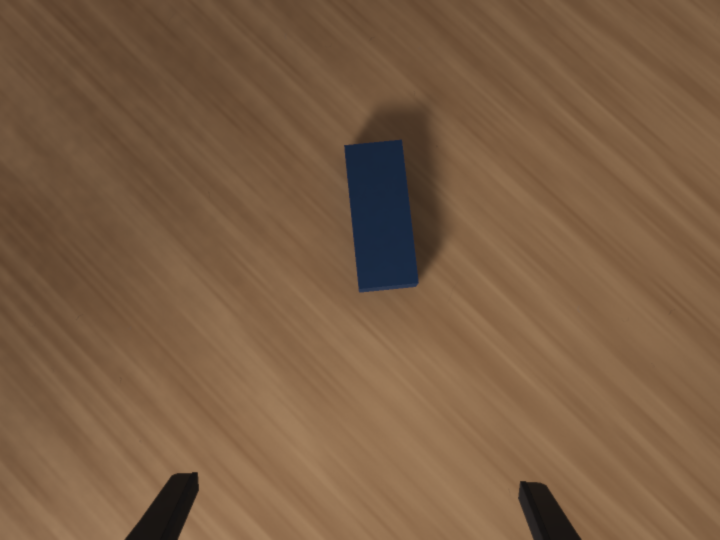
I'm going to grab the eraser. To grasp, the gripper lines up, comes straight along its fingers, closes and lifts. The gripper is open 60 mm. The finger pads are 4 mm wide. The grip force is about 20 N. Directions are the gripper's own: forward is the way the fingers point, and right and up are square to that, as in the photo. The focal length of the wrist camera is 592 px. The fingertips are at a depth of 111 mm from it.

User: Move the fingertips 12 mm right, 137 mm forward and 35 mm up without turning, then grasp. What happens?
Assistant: The fingers miss it, and close on air.
